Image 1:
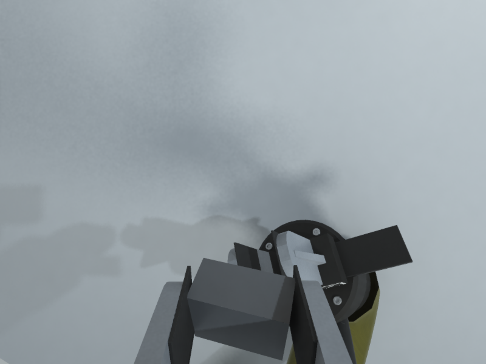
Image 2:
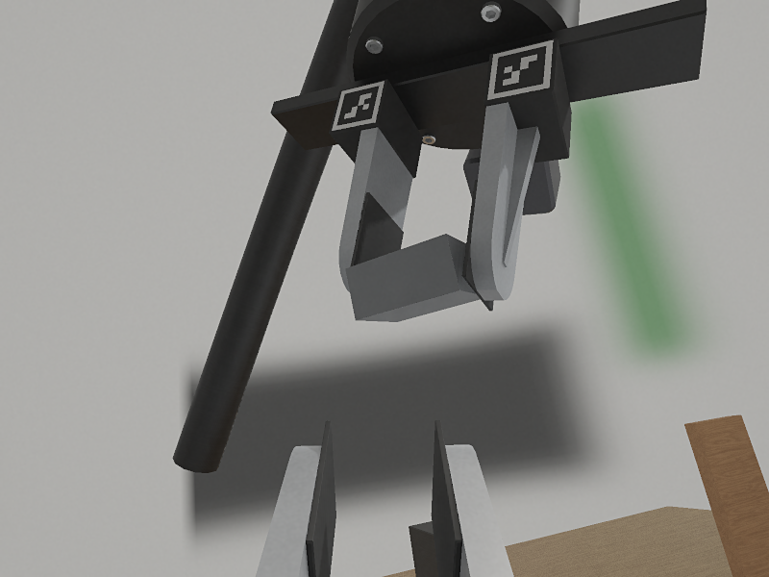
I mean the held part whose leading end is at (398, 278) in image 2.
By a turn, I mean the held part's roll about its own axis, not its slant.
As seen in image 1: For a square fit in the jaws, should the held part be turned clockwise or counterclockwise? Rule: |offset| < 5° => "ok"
counterclockwise

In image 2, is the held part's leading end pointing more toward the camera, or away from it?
toward
